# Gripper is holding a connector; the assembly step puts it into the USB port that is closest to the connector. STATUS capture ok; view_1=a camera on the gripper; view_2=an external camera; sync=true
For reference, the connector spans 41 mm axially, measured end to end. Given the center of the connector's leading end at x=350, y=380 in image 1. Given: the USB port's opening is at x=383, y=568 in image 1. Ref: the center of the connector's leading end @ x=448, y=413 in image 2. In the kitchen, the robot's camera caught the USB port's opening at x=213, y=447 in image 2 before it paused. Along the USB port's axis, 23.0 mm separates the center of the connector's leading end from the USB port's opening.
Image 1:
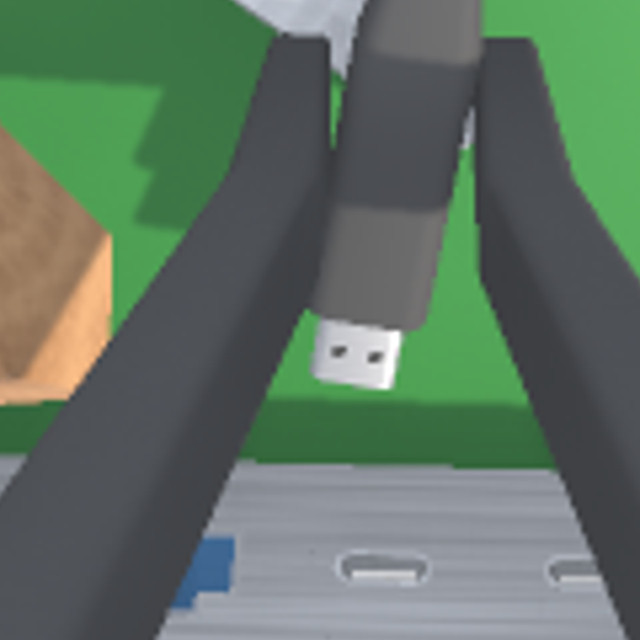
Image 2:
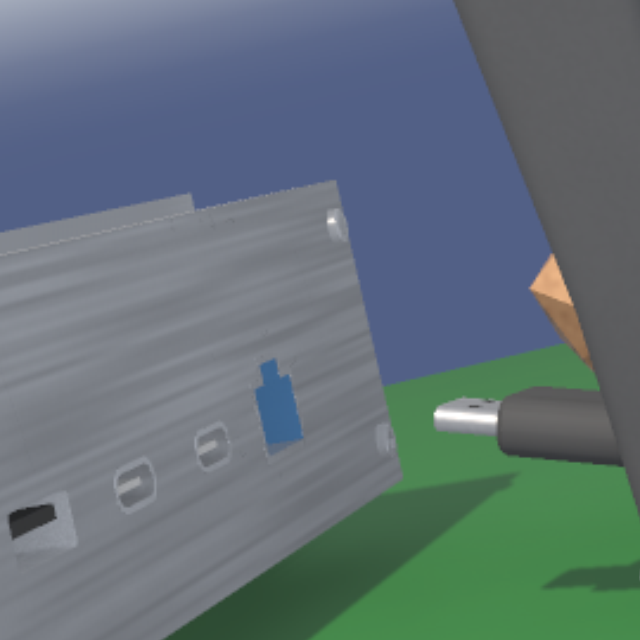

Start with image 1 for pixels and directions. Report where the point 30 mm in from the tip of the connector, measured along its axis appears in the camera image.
x=409, y=88
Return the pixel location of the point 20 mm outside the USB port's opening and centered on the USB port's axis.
x=393, y=414
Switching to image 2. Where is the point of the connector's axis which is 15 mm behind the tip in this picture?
x=599, y=427
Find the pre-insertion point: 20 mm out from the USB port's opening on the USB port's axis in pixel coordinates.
x=405, y=413
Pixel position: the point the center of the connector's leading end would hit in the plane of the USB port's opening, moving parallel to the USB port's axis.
x=229, y=452
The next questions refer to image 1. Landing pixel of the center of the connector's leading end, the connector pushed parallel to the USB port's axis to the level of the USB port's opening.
x=341, y=557
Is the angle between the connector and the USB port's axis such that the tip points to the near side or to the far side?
Near side
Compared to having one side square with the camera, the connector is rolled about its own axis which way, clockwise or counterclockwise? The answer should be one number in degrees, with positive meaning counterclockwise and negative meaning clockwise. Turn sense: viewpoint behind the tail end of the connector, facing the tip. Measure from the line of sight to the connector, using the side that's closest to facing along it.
5
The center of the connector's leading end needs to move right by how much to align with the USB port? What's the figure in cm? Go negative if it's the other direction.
0.44
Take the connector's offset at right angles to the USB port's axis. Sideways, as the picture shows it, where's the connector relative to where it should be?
Too far left
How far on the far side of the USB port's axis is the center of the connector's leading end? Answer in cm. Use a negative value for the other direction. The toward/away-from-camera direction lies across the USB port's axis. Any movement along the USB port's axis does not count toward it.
0.11
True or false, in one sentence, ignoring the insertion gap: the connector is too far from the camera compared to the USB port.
True, it is too far from the camera.
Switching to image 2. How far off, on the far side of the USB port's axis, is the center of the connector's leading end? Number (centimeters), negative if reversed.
0.44
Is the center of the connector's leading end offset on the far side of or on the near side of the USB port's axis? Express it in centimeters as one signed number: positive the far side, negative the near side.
0.44
